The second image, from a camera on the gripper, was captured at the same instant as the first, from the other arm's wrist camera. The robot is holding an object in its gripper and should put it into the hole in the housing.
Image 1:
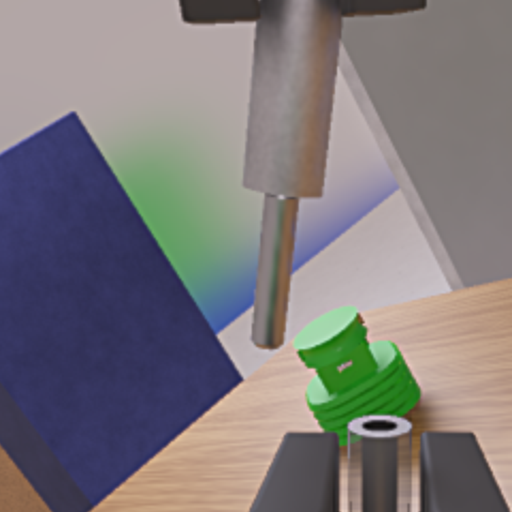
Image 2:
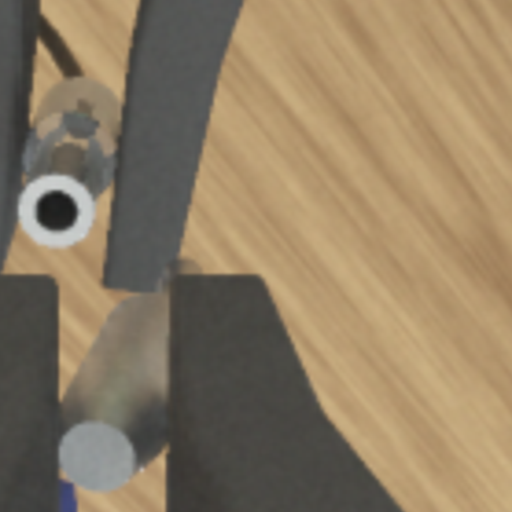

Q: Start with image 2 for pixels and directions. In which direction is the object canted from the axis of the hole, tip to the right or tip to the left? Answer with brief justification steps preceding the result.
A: Tip at x=185, y=274
30 mm back along its center line: x=127, y=392
If it were straight, that would be at x=179, y=396
The difference has a component of 51.9 px to the left
At about 12.17 px/mm, that's 51.9 / 12.17 = 4.3 mm
Its back end leans asin(4.3 / 30) = 8° that way, so its tip points to the right
=> right

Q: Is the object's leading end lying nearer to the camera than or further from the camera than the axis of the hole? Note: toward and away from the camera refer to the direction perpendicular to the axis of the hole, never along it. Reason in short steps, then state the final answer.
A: Image 2: tip at x=185, y=274, hole at x=56, y=211
Image 1: tip at x=266, y=346, hole at x=379, y=426
Let g be the gap along the axis, d the offset away from image 2's camera, and s the offset to the right in image 2
s ≈ 13.6 mm
In image 2 it looks 2.7 mm out along the axis: 0.31 g + 0.94 d - 0.11 s = 2.7
In image 1 it looks 9.5 mm out along the axis: 0.94 g + 0.33 d + 0.01 s = 9.5
Solving: g = 9.5 mm, d = 1.3 mm
=> further
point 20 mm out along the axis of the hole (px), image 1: x=379, y=259
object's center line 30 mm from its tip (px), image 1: x=294, y=75
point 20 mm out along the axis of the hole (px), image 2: x=39, y=277
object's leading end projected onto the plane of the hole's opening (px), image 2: x=186, y=243
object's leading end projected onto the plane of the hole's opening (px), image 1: x=270, y=421

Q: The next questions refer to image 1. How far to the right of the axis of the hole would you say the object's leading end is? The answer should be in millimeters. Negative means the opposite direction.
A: -13.4

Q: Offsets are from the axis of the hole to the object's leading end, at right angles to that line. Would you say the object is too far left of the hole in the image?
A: Yes
